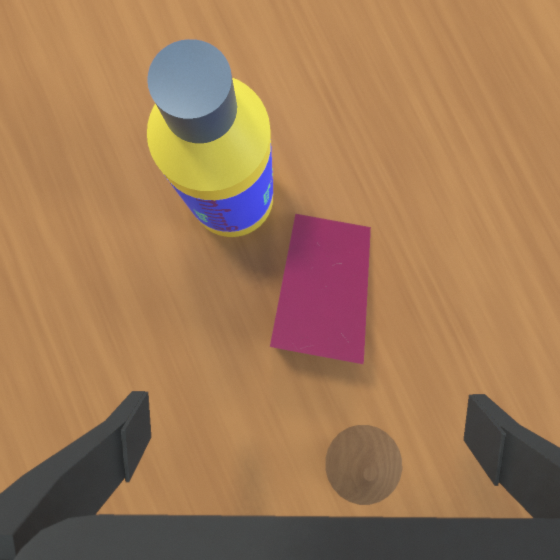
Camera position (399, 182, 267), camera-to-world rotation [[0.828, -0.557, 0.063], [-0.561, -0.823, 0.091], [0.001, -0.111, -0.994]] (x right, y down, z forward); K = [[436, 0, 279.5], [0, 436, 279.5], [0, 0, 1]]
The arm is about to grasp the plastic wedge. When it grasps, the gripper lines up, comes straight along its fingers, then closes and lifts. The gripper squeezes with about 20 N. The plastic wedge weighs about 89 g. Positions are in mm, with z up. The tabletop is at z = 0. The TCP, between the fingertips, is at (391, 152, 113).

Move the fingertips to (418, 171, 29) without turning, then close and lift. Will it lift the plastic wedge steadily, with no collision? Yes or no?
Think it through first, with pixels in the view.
Open fingertips: (219, 324) and (418, 326)
Their height above the table: 29 mm
Way in: clear.
The fingers overlap it by 22 mm from their tips.
Width at the pads: 50 mm
Once gripped, the pads press on it about 5° from head-on.
Weight: about 89 g
Center of mass: (320, 302)
The pads can hold that.
Answer: Yes

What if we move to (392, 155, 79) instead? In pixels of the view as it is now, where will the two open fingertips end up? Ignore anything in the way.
(172, 391) and (428, 393)

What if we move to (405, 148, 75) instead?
(207, 385) and (458, 388)
